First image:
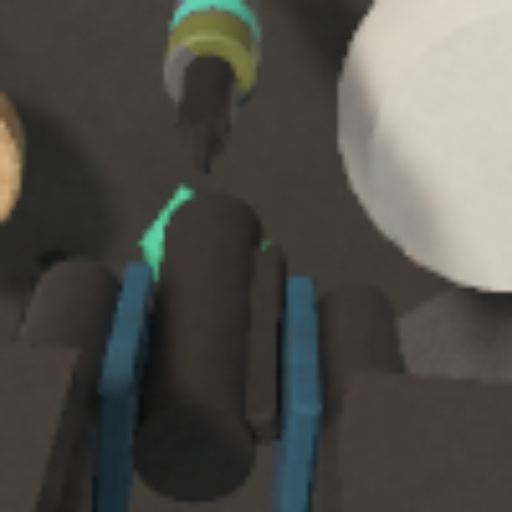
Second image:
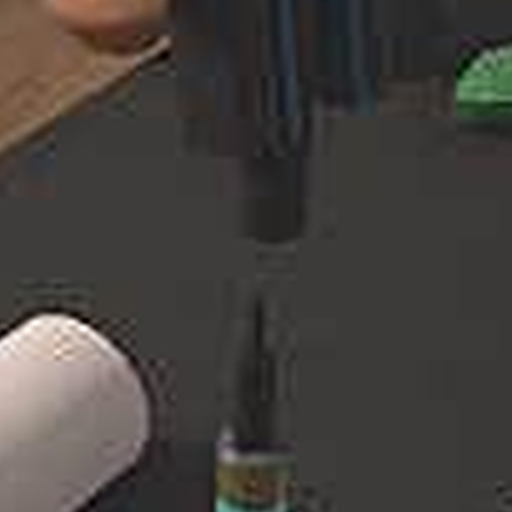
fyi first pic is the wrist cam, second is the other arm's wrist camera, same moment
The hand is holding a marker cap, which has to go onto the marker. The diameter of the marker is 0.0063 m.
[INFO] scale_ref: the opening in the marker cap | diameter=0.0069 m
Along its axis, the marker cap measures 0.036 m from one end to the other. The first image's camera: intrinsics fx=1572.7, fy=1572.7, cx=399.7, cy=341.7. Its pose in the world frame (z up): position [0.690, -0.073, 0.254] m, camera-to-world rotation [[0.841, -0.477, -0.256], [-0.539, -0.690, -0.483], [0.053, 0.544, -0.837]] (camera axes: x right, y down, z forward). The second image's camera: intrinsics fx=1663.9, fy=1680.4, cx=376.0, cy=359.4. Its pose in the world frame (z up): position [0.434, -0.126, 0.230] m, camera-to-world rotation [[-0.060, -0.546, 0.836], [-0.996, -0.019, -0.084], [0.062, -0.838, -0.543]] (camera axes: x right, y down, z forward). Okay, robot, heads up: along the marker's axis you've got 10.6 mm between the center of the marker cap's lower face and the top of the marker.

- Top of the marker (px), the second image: [257, 296]
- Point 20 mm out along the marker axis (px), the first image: [186, 277]
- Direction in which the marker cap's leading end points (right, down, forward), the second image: [-0.06, 0.84, 0.54]
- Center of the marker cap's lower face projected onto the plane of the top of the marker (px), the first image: [218, 184]
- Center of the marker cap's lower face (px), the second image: [272, 226]

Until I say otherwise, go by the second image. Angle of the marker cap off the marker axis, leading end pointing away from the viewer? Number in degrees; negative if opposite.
0
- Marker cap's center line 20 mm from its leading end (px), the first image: [203, 346]

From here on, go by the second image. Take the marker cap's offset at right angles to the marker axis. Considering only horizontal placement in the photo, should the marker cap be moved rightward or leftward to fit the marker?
It should be moved leftward.

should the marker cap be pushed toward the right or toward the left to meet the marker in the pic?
toward the left
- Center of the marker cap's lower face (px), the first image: [214, 234]
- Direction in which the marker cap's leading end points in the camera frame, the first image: [-0.05, -0.54, 0.84]
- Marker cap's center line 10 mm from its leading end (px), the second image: [274, 162]
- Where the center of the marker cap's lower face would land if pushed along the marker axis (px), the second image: [270, 292]
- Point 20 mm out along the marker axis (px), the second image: [260, 169]
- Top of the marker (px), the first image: [198, 178]
